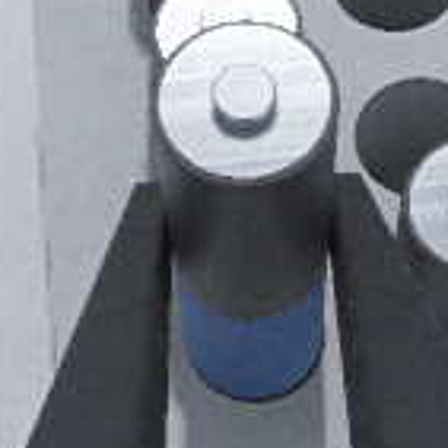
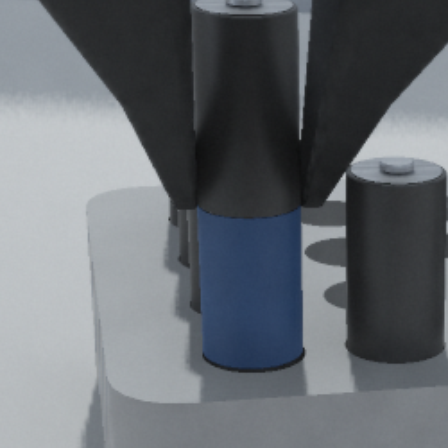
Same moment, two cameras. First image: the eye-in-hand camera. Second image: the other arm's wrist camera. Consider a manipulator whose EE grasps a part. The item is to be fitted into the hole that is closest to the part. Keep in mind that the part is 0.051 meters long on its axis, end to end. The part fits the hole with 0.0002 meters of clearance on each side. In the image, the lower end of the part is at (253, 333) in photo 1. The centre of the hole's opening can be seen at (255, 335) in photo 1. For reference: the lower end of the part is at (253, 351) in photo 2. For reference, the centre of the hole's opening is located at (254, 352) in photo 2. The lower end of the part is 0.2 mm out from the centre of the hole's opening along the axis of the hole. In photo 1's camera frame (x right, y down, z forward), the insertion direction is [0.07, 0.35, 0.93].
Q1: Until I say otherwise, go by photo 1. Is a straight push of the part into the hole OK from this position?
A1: Yes. It's lined up and straight, so slide it straight in.
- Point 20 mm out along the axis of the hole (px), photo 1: (252, 259)
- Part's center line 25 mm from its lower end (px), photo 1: (249, 235)
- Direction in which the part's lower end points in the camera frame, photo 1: [0.07, 0.35, 0.93]
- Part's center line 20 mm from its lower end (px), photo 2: (249, 219)
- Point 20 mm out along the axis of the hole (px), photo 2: (250, 220)
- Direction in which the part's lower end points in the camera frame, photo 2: [-0.05, 0.91, 0.41]
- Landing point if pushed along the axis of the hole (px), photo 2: (253, 352)
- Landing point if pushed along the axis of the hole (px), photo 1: (253, 334)

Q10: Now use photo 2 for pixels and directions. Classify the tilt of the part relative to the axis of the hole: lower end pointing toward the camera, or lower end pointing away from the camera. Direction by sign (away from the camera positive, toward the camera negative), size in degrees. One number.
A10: 0.2
